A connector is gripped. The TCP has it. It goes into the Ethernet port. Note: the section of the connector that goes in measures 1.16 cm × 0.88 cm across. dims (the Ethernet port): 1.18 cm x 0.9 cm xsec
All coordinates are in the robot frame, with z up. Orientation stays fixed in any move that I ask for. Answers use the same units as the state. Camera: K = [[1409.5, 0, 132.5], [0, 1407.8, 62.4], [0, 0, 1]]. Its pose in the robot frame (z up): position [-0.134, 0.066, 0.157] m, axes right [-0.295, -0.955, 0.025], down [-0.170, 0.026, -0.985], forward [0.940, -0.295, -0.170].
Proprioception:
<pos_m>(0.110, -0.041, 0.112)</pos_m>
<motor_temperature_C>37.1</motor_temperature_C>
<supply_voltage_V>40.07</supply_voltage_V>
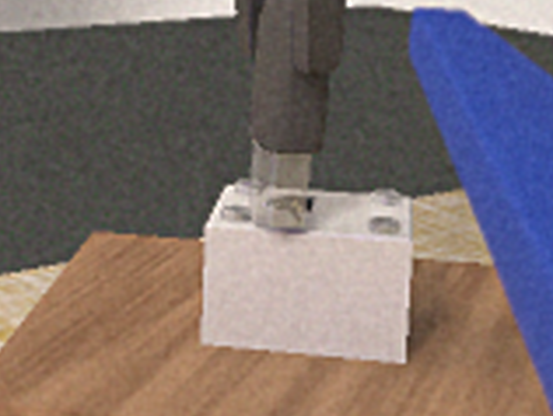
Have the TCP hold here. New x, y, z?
(0.110, -0.041, 0.112)
